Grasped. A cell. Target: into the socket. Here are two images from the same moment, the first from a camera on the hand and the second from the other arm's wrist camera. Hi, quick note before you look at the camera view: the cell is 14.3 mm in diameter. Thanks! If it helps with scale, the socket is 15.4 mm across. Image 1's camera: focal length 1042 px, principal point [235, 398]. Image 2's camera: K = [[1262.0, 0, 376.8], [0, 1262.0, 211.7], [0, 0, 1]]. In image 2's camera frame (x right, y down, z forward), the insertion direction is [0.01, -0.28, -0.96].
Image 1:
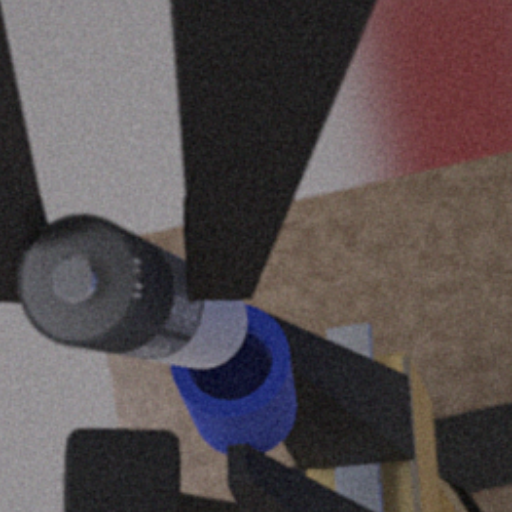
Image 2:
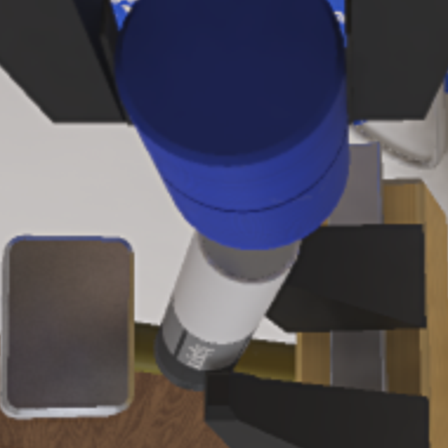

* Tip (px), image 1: [202, 322]
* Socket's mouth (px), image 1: [229, 358]
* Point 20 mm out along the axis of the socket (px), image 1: [216, 317]
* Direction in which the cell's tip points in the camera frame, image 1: [0.23, 0.02, 0.97]
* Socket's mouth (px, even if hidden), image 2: [257, 160]
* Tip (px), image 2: [249, 234]
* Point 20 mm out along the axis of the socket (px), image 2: [270, 209]
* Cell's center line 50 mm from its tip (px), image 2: [195, 351]
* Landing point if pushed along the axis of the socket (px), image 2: [228, 173]
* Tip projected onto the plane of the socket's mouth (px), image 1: [221, 376]
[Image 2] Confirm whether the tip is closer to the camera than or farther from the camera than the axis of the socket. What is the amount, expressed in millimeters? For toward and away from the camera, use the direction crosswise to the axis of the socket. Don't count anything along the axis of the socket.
Closer, 1 mm
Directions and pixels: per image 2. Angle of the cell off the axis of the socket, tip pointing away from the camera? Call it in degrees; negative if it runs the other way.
4
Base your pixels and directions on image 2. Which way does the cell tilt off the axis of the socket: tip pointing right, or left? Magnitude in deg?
Right, 17°
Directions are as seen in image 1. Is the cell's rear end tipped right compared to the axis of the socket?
No
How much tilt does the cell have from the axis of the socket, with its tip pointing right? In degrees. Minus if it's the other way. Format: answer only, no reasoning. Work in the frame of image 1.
13
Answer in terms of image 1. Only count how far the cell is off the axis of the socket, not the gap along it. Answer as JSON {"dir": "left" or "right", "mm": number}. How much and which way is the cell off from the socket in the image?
{"dir": "left", "mm": 2}
